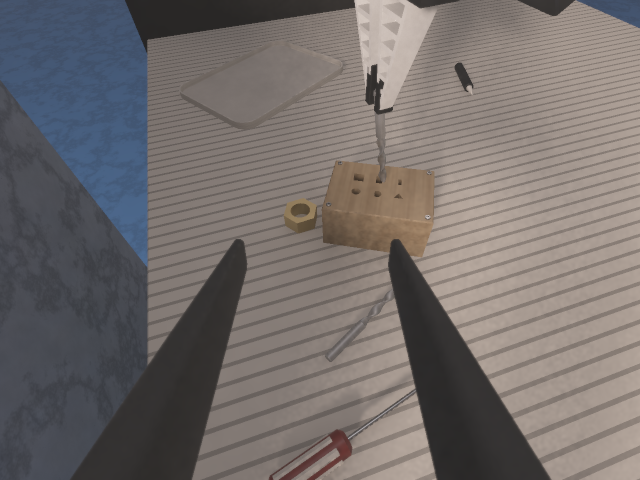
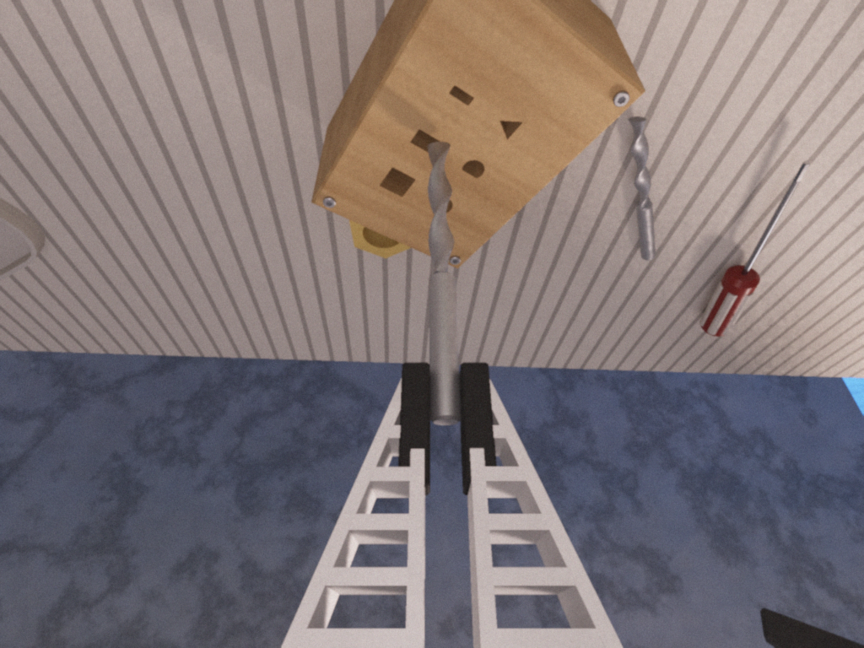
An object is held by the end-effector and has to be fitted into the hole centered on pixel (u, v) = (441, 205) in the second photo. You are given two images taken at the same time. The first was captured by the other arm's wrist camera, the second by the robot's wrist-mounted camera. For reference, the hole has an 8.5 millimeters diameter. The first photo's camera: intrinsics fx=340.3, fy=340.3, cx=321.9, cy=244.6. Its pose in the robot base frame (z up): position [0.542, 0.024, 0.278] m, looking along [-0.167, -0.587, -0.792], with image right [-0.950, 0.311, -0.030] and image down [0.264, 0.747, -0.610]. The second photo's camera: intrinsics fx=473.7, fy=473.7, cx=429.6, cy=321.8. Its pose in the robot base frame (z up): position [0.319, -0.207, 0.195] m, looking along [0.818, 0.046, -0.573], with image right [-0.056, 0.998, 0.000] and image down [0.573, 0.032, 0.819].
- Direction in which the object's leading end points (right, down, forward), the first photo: [0.17, 0.55, 0.82]
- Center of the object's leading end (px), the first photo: (382, 179)
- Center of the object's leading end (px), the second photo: (438, 145)

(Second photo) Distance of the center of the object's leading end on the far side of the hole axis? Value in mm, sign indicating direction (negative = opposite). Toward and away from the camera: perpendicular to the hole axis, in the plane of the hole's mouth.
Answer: -28.8

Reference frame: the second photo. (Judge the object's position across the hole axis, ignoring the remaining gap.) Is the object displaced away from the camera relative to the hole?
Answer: No

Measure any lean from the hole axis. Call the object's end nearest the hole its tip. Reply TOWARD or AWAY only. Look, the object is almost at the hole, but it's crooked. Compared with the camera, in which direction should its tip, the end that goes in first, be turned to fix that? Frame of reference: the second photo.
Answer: AWAY
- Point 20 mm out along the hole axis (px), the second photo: (442, 242)
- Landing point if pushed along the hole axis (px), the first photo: (382, 182)

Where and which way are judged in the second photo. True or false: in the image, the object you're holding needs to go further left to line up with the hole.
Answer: False

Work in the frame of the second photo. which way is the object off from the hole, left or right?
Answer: left
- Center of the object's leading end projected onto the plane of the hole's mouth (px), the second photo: (438, 140)
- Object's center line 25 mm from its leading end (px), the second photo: (440, 204)
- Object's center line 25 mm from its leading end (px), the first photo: (381, 160)
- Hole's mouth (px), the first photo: (355, 191)
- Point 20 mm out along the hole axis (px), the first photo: (357, 175)

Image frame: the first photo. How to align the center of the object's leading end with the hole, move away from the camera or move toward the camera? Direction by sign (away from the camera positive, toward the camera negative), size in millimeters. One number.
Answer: -15.9
